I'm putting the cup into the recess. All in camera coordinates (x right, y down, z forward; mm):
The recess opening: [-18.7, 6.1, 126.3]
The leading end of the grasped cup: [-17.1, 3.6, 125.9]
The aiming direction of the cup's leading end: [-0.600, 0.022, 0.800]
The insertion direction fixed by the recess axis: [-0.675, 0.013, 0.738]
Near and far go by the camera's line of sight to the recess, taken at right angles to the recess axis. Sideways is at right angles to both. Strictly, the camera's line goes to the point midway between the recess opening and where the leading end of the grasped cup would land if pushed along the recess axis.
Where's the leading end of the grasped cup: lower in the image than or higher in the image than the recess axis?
Higher

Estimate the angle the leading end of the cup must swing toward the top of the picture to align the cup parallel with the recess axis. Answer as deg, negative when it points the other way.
0.3

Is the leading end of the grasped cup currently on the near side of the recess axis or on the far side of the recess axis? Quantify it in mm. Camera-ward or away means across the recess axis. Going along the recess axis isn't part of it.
1 mm to the far side

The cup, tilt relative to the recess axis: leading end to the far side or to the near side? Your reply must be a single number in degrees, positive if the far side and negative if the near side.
5.6
